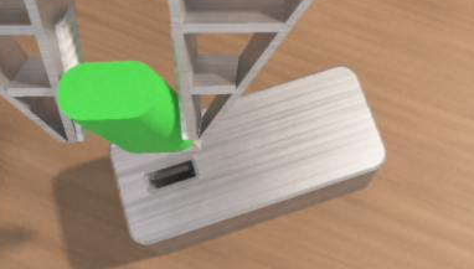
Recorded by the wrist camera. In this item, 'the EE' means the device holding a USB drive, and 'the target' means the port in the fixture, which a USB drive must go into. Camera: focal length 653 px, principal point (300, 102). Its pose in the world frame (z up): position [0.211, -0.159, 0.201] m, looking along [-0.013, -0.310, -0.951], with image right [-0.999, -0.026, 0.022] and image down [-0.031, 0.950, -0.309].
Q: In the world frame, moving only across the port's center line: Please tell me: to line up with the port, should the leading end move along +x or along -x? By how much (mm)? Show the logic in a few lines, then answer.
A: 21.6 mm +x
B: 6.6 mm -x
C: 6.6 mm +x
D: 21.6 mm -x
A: Move right ≈ -6.6 mm, along [-1.00, -0.03, 0.00]
Move toward the bottom of the picture ≈ -0.4 mm, along [-0.03, 1.00, 0.00]
x: -6.6 × -1.0 + -0.4 × -0.03 = 6.6 mm
Final answer: C
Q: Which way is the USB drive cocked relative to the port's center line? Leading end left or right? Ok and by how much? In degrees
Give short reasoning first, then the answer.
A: Leading end at (173, 141)
30 mm back along its center line: (127, 106)
If it were straight, that would be at (144, 95)
The difference has a component of 15.9 px left
At about 6.02 px/mm, that's 15.9 / 6.02 = 2.6 mm
Its back end leans asin(2.6 / 30) = 5° that way, so its leading end points right
Final answer: 5 degrees right
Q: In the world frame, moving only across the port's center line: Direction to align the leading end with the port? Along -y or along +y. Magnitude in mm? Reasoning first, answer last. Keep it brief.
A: Move right ≈ -6.6 mm, along [-1.00, -0.03, 0.00]
Move toward the bottom of the picture ≈ -0.4 mm, along [-0.03, 1.00, 0.00]
y: -6.6 × -0.03 + -0.4 × 1.0 = -0.2 mm
Final answer: 0.2 mm -y
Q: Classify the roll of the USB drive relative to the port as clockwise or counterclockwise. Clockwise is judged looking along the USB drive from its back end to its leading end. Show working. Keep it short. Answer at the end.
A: Across its leading end, its midline runs from (173, 151) to (173, 130)
Matched to the port, that would run from (176, 151) to (170, 131)
So it's rolled about 18° clockwise
Final answer: Clockwise
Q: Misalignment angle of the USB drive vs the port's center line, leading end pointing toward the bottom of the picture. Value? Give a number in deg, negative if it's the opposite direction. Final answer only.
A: -3
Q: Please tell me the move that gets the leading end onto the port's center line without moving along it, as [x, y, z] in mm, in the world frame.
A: [6.6, -0.2, 0.0]
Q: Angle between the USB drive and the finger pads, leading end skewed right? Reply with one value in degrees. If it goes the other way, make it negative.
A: +5
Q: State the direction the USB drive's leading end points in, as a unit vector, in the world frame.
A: [-0.09, -0.06, -0.99]
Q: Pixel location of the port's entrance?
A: (171, 175)
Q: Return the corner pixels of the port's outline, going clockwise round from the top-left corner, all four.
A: (146, 173), (191, 159), (196, 176), (151, 191)
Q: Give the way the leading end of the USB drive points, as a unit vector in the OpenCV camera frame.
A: [0.07, 0.25, 0.97]
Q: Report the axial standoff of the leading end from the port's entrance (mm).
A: 37.3
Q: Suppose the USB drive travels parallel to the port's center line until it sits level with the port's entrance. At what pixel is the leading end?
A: (196, 176)
